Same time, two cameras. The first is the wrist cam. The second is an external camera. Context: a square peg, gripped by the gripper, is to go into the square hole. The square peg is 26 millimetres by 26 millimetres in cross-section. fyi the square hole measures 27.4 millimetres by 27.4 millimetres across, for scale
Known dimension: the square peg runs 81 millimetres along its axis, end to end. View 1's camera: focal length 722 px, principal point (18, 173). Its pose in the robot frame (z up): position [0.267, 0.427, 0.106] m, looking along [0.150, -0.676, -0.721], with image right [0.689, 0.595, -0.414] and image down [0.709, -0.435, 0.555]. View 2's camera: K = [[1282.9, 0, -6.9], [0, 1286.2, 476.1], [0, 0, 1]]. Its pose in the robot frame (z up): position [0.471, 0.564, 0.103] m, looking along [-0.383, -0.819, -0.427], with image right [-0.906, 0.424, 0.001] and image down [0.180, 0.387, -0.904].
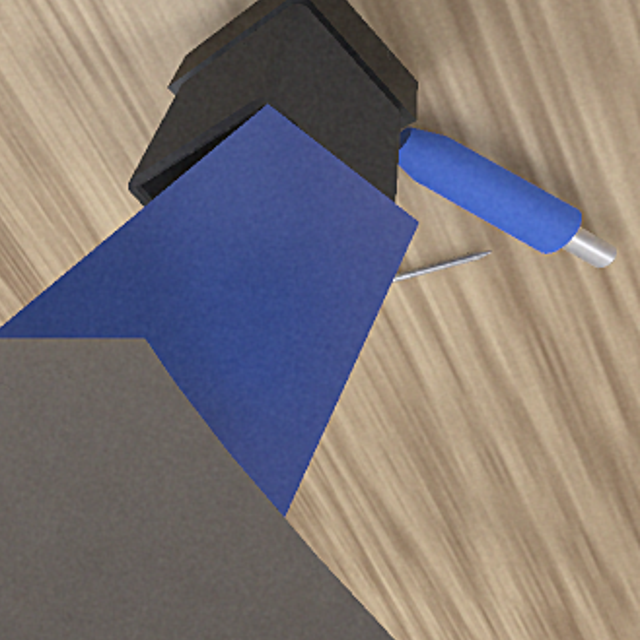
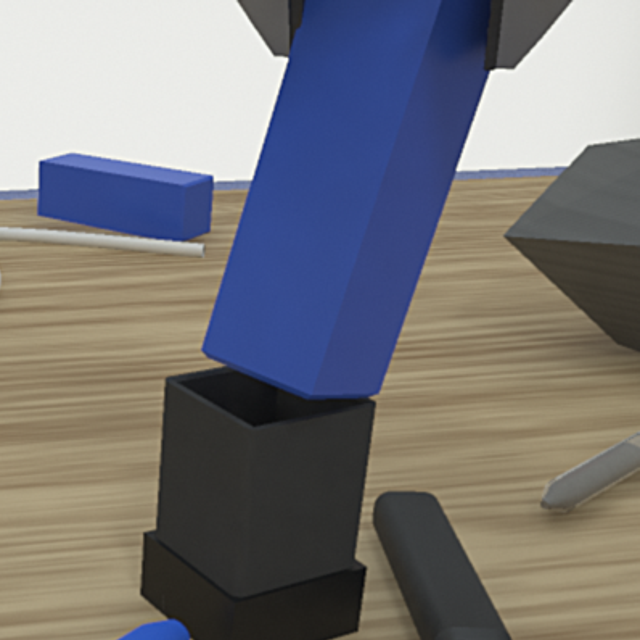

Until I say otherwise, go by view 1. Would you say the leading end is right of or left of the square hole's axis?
Right
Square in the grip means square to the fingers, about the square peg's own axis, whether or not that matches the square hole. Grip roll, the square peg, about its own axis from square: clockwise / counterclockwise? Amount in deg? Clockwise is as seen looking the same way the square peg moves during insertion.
21.3° clockwise
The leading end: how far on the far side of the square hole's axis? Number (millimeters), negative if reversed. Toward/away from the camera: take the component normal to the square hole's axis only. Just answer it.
-4.8
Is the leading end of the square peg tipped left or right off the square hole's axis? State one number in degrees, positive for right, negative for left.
11.9
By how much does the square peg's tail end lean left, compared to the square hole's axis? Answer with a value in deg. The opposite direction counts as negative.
11.9
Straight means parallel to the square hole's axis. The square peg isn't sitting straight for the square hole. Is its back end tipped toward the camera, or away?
Toward
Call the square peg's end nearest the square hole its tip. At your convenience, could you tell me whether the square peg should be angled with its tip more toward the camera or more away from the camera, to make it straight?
Toward
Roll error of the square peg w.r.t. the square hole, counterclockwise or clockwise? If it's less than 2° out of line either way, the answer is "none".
Counterclockwise
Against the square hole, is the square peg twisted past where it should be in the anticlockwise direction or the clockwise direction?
anticlockwise
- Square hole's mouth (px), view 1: (251, 209)
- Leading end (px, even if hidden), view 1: (287, 215)
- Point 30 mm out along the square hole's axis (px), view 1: (211, 338)
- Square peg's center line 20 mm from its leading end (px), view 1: (240, 274)
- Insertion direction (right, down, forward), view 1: [0.41, -0.55, 0.72]
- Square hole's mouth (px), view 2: (268, 390)
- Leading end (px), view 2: (288, 377)
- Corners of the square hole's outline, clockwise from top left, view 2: (174, 379), (280, 359), (366, 402), (254, 425)
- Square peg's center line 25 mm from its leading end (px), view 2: (328, 253)
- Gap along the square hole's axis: 5.4 mm
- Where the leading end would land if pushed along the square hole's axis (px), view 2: (285, 403)
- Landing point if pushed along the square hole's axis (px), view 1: (291, 195)
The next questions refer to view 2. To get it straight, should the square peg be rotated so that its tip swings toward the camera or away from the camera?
Away from the camera
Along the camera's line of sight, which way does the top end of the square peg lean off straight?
Away from the camera
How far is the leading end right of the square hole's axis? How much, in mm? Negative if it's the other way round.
3.7
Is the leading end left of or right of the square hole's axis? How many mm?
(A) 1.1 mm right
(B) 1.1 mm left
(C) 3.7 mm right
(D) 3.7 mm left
C
